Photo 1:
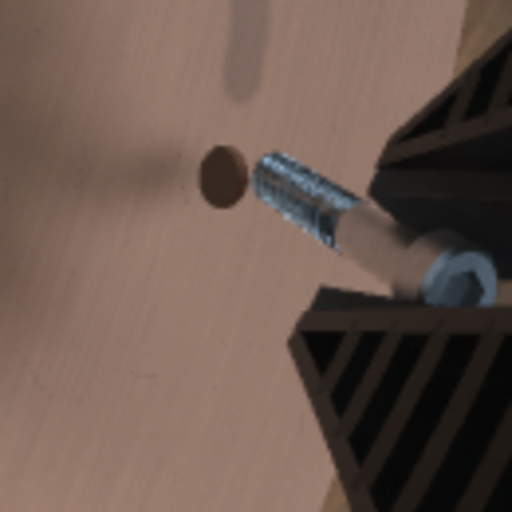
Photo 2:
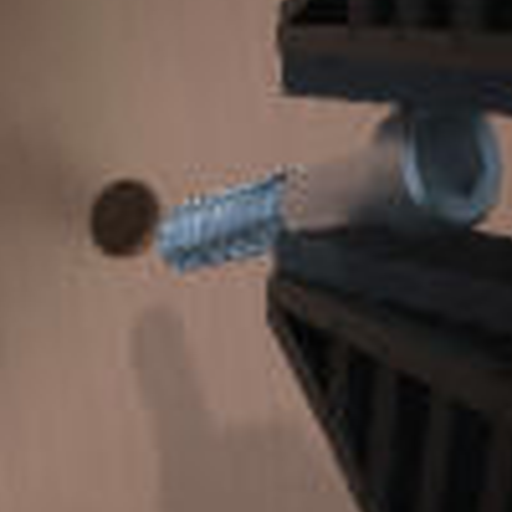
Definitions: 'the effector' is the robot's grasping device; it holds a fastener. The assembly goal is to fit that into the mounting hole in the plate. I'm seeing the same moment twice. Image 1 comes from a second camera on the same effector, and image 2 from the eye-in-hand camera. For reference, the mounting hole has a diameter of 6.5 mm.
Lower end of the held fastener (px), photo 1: [271, 176]

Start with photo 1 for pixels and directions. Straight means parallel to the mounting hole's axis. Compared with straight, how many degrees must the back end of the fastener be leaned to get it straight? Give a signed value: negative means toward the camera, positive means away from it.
+8.5°

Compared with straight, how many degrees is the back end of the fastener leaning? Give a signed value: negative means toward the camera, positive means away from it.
-8.5°
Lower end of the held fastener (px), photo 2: [183, 238]
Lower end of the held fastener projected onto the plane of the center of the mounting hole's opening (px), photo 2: [132, 222]
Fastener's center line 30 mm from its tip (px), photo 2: [431, 168]

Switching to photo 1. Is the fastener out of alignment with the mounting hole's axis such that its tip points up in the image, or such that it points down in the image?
Up

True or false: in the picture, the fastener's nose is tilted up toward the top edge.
True
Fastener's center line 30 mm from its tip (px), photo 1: [441, 285]
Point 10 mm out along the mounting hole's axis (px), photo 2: [185, 237]
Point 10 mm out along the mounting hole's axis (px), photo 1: [282, 182]
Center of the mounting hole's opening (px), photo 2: [126, 219]
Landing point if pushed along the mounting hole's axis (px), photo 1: [221, 172]
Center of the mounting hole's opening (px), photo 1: [223, 177]
